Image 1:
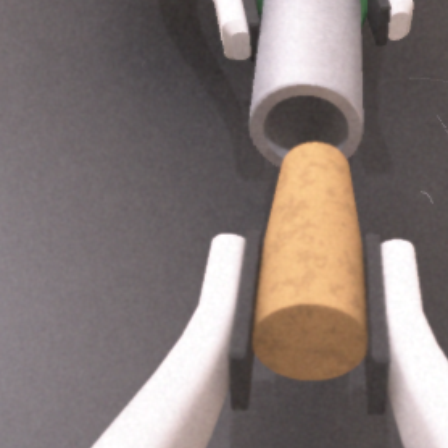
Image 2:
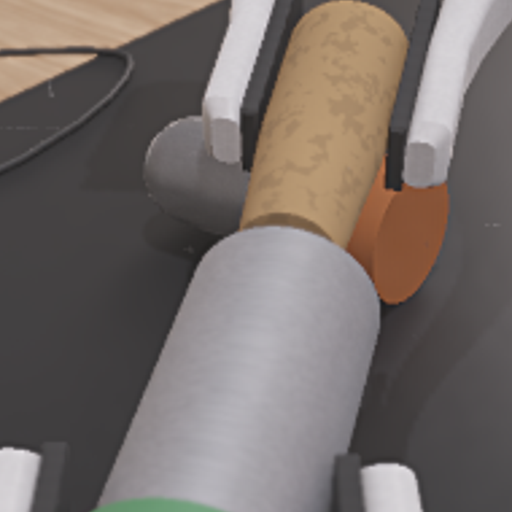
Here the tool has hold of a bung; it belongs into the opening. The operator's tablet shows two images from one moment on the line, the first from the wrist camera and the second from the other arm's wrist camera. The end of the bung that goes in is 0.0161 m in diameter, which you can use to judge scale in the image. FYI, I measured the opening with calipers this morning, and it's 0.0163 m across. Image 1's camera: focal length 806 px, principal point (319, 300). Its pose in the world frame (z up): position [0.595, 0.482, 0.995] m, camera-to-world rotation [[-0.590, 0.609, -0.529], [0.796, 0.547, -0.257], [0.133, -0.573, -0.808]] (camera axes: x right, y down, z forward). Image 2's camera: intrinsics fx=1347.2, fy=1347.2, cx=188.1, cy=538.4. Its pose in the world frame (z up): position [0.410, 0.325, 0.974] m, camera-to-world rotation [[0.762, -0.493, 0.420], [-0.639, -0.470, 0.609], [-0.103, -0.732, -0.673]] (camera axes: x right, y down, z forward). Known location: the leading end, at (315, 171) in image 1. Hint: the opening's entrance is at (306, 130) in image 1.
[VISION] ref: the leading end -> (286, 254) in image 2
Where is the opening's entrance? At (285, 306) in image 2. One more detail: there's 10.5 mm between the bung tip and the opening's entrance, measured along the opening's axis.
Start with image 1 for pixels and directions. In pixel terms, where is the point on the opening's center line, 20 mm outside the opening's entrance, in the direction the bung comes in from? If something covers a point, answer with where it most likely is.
(302, 204)
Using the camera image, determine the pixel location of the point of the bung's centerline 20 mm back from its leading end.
(313, 244)
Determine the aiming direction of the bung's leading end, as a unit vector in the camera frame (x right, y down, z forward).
[0.02, -0.72, 0.69]
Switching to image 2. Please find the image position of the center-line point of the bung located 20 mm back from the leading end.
(318, 153)
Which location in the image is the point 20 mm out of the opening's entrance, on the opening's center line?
(319, 206)
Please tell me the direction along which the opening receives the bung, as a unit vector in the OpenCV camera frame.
[-0.25, 0.72, -0.64]
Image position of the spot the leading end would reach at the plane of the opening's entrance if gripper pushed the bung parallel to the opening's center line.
(267, 308)
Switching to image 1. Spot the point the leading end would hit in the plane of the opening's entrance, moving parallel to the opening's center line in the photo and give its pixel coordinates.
(316, 134)
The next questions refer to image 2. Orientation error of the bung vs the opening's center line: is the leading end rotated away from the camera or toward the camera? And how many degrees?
4° away
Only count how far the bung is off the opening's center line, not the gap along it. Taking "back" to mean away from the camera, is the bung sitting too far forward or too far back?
too far back
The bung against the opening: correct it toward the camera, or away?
toward the camera
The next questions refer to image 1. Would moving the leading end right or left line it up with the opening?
Left
